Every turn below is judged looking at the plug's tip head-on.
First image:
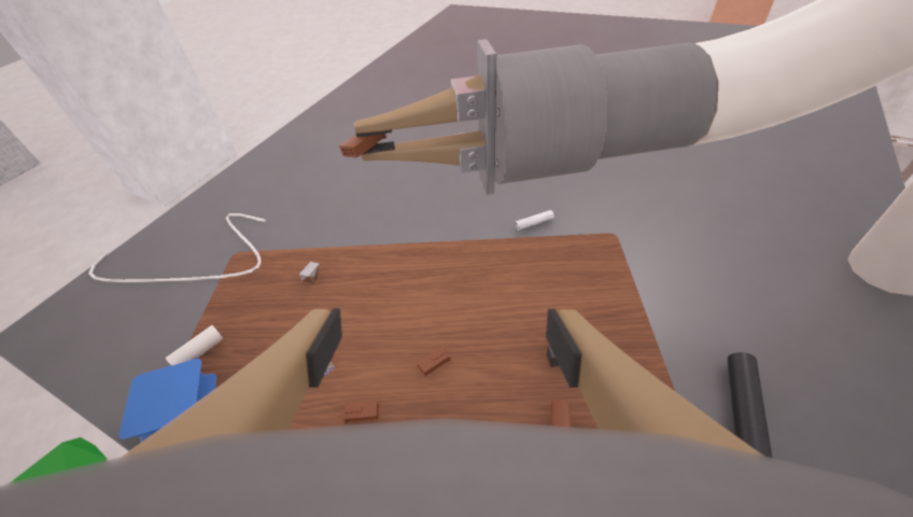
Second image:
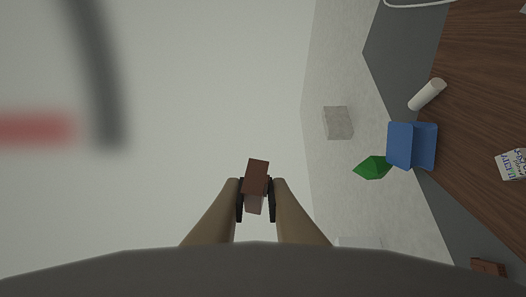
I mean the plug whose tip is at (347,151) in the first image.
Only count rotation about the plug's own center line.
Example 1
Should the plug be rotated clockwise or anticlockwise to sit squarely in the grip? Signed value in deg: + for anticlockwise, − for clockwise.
-12
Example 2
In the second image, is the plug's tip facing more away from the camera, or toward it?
away
